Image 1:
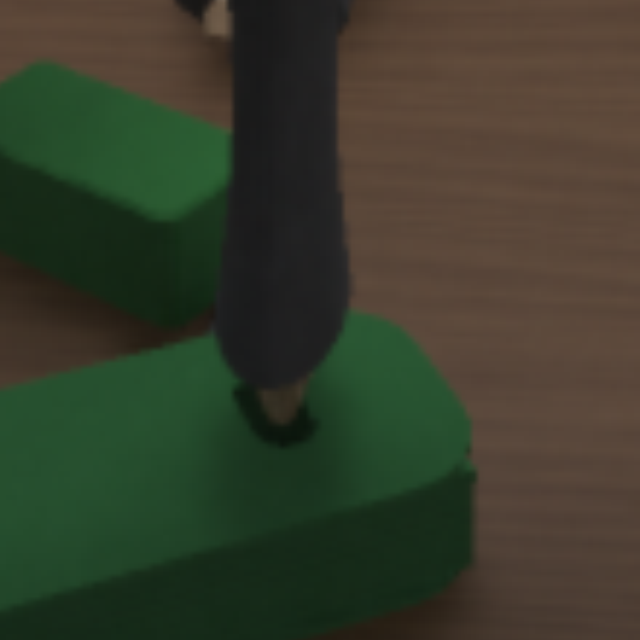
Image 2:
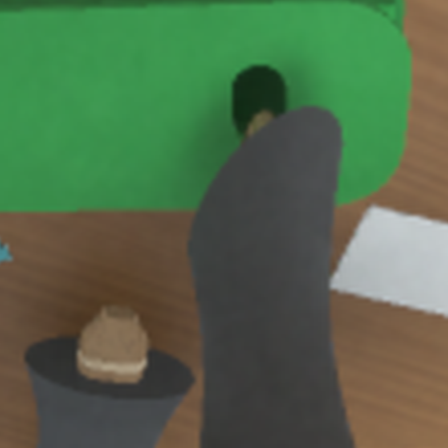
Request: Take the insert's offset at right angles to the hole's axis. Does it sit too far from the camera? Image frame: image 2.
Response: Yes.

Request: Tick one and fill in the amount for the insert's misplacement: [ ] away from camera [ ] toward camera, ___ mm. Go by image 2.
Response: Away from camera, 2.7 mm

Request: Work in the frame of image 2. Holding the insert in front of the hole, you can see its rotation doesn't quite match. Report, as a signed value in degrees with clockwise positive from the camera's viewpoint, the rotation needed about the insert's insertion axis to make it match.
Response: -28.3 degrees

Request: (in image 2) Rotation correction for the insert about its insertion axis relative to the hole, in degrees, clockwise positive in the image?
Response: -28.3
